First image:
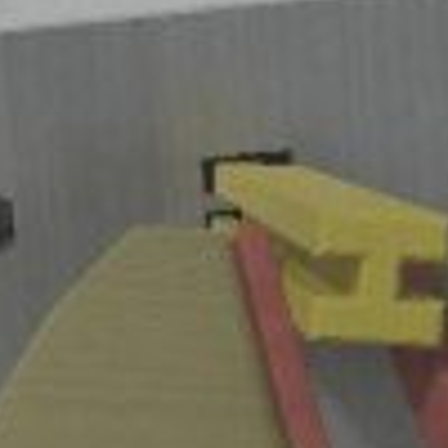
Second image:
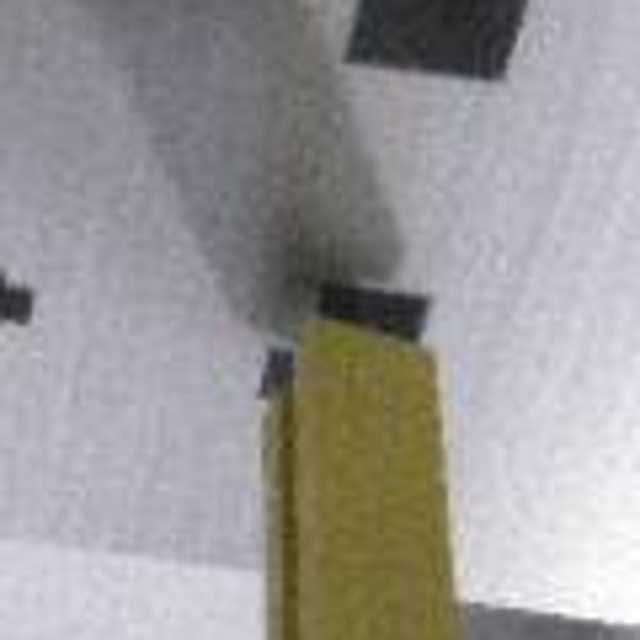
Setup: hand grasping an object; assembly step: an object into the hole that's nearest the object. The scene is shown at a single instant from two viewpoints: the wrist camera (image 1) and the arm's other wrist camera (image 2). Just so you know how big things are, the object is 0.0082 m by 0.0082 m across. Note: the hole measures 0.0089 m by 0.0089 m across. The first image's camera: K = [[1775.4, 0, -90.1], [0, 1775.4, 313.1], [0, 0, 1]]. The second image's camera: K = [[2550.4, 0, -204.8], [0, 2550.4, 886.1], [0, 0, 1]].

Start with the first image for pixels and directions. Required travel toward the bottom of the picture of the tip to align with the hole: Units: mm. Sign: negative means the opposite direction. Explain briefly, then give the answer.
Tip at [255, 206], hole at [250, 199]
Gap along the axis ≈ 3.8 mm
Pushed straight in, it lands at [250, 202]
Its miss has a component of 2.6 px toward the bottom of the picture
Scale that way ≈ 10.0 px/mm
Offset = 2.6 / 10.0 = 0.3 mm
Answer: -0.3

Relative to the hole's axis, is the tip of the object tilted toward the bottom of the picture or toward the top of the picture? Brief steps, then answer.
Tip at [255, 206]
50 mm back along its center line: [347, 260]
If it were straight, that would be at [347, 288]
The difference has a component of 28.3 px toward the top of the picture
At about 14.17 px/mm, that's 28.3 / 14.17 = 2.0 mm
Its back end leans asin(2.0 / 50) = 2° that way, so its tip points toward the bottom of the picture
Answer: Down

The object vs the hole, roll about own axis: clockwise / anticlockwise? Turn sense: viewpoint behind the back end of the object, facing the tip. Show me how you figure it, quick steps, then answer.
Across its tip, its midline runs from [252, 248] to [258, 164]
Matched to the hole, that would run from [258, 248] to [252, 164]
So it's rolled about 9° clockwise
Answer: Clockwise

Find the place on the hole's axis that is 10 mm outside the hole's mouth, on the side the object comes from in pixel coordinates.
[263, 211]

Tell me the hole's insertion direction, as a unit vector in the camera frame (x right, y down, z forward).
[0.06, -0.17, 0.98]

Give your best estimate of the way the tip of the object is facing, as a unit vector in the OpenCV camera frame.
[0.06, -0.13, 0.99]

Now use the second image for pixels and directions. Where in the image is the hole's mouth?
[343, 348]

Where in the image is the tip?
[347, 379]

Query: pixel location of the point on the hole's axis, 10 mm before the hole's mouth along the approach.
[349, 441]

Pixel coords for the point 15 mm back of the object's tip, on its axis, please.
[354, 534]

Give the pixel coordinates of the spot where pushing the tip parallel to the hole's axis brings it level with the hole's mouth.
[344, 345]

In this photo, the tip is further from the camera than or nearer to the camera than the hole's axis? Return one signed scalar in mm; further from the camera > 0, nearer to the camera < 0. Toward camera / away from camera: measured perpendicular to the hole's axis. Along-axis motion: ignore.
-0.2

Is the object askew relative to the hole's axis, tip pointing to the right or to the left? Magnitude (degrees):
Right, 1°
